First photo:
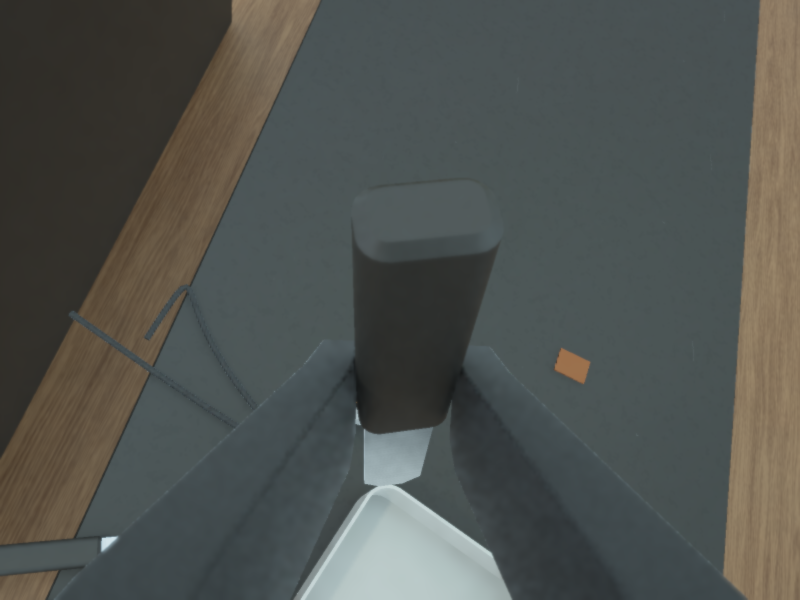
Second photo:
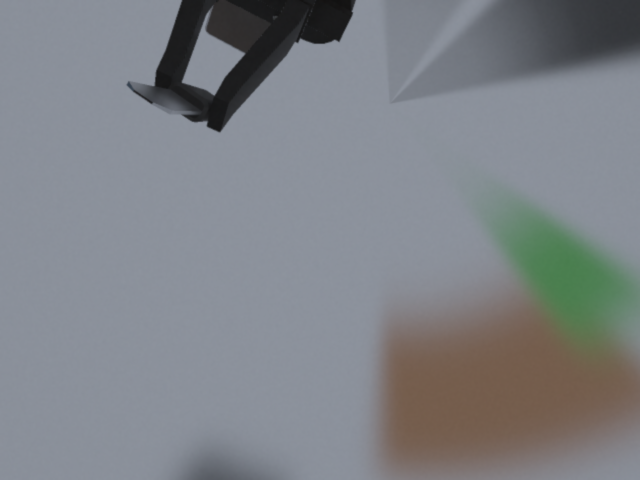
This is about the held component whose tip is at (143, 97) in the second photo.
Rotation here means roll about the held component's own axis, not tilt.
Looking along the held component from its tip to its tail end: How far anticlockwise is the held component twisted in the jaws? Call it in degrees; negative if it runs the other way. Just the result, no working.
-11

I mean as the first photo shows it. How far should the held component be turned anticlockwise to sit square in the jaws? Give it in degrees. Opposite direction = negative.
-11

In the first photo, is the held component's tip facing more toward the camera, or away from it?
away

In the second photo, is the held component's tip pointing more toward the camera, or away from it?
toward

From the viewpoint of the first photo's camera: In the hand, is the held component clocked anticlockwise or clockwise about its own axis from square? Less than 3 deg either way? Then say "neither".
anticlockwise
